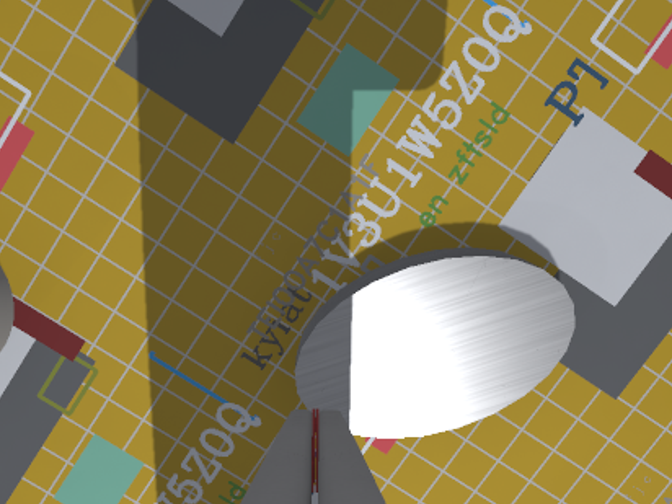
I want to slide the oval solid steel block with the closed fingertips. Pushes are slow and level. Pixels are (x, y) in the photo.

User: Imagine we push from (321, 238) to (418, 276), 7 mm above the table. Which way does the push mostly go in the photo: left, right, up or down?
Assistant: right

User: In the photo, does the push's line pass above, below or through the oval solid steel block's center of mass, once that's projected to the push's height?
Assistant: Above it

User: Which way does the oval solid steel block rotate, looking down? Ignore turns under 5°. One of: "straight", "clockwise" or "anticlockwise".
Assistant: clockwise
